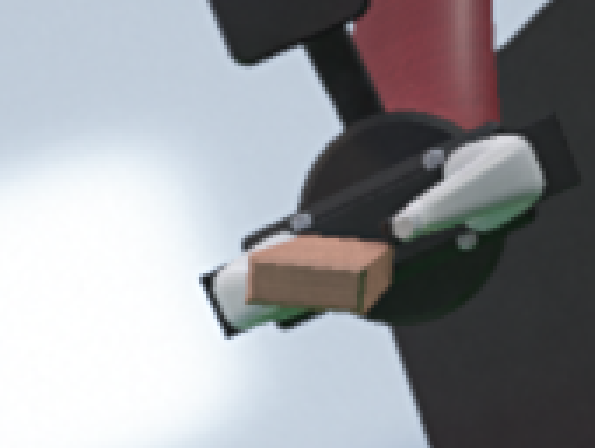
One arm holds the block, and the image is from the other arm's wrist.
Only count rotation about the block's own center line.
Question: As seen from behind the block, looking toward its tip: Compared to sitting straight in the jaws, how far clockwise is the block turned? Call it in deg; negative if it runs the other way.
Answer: -29
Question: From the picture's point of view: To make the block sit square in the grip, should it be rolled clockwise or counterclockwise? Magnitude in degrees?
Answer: Counterclockwise, 29°
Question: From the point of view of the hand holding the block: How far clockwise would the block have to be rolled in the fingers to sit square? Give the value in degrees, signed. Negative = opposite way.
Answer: 29
